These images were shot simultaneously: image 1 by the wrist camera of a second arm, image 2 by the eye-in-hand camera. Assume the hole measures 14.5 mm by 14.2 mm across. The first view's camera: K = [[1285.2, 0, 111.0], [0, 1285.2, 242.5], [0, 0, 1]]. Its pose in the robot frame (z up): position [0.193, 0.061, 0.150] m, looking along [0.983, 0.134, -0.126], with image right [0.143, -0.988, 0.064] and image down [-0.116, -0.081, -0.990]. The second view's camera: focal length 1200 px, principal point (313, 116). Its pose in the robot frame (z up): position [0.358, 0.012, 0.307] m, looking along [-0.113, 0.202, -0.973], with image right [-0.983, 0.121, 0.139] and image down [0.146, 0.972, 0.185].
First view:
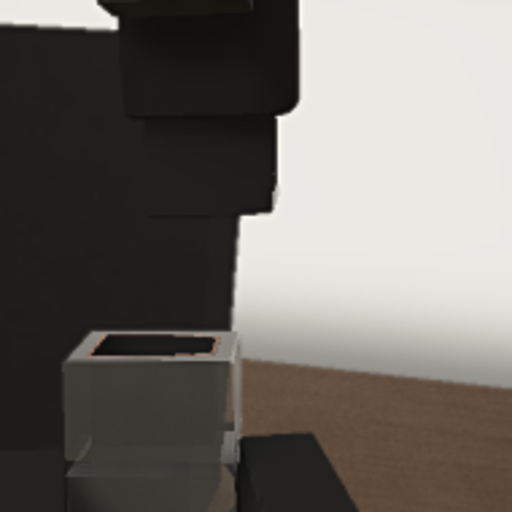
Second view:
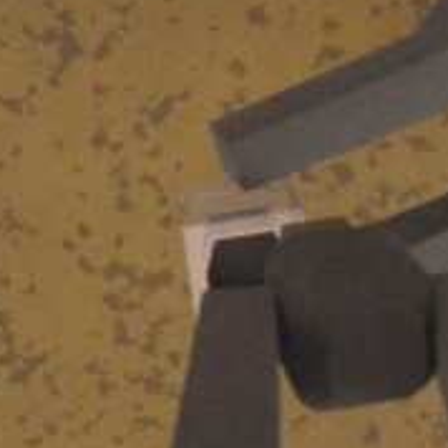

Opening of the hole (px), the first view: (156, 345)
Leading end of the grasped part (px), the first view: (215, 207)
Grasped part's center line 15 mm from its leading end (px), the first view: (212, 76)
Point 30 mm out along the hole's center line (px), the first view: (150, 104)
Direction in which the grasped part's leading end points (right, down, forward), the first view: [0.04, 0.98, 0.20]
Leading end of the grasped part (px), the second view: (315, 262)
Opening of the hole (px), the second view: (249, 275)
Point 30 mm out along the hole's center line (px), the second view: (268, 360)
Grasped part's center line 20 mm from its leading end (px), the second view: (351, 318)
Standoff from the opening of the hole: 18 mm
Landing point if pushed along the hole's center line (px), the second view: (300, 219)
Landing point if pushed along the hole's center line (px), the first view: (218, 360)
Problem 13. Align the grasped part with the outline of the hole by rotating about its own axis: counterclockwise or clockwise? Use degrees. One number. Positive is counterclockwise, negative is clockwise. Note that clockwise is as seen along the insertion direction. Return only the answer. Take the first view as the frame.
3
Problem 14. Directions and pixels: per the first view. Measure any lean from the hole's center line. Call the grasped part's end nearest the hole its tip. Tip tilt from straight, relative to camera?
6° away from the camera.
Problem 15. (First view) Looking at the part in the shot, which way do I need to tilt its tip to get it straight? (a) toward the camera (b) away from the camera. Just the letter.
a
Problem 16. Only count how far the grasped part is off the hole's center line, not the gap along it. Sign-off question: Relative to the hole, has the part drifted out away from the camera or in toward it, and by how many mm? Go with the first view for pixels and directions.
In toward the camera, 10 mm
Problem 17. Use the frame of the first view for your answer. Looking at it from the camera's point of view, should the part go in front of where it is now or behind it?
behind
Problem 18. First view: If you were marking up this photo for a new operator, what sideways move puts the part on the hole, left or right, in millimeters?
Left, 8 mm
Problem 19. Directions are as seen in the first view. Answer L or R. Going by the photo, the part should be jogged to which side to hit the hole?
L
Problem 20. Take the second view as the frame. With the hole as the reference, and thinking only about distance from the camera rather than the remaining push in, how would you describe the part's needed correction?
Further from the camera
